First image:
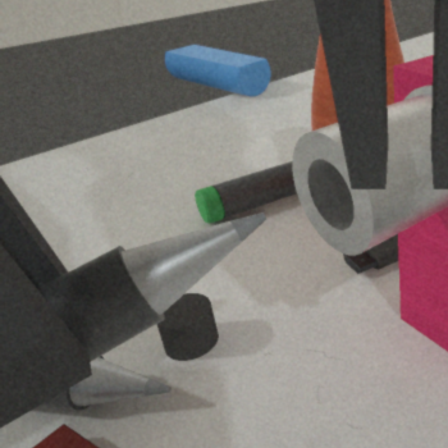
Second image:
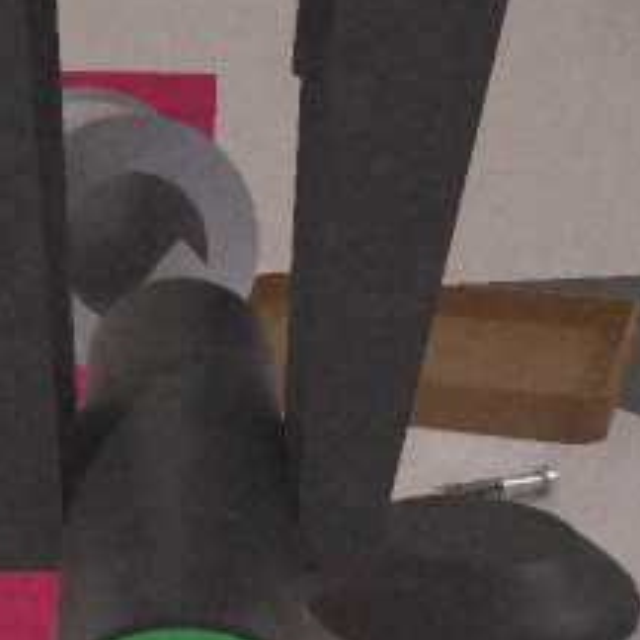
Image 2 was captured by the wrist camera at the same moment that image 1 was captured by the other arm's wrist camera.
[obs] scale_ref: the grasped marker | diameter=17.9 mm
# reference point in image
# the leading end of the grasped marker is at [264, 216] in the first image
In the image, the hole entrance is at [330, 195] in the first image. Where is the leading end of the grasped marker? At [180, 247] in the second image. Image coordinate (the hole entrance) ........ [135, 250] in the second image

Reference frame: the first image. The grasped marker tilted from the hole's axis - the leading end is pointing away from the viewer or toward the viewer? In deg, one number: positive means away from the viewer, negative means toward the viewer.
-18
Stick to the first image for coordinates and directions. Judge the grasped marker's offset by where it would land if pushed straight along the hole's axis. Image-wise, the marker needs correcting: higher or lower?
Lower
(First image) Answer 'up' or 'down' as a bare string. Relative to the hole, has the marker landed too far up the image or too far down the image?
up
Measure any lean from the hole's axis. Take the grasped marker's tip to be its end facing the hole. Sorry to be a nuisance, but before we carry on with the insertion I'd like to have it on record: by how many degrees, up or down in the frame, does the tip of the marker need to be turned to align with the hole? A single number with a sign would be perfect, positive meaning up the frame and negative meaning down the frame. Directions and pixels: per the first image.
-6°
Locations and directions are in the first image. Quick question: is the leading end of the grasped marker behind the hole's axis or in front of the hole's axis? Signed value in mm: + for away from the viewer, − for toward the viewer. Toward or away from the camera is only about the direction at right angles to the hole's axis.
-3
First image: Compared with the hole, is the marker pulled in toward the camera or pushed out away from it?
Pulled in
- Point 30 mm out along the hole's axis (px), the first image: [219, 243]
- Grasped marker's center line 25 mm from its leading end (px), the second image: [180, 348]
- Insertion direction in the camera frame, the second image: [-0.22, -0.38, 0.90]
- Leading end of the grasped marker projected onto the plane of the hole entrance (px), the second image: [148, 226]
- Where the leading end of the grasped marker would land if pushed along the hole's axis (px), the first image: [333, 187]
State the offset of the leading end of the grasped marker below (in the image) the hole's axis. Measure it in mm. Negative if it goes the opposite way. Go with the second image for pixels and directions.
-3
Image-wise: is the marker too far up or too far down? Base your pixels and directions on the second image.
Too far up
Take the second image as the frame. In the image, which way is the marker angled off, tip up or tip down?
Tip up
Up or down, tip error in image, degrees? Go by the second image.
Up 14°
